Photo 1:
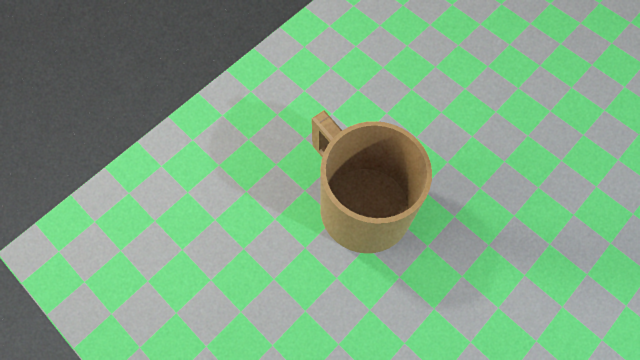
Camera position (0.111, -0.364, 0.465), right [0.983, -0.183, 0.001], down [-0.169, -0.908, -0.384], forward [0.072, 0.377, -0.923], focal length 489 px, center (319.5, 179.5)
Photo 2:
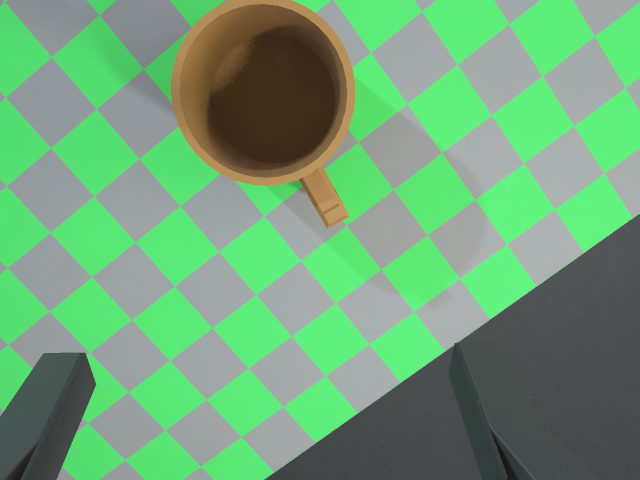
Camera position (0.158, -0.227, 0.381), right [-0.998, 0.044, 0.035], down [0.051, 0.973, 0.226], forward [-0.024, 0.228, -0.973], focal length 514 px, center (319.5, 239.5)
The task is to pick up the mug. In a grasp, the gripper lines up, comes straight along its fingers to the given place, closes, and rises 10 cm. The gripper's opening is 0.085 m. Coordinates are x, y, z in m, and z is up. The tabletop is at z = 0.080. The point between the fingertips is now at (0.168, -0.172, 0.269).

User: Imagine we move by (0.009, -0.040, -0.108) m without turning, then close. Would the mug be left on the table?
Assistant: Yes.

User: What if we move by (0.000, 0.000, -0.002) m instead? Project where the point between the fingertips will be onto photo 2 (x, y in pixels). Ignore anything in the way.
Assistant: (273, 360)

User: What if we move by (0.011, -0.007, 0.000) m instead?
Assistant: (222, 337)

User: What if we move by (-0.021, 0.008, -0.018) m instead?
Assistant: (354, 356)
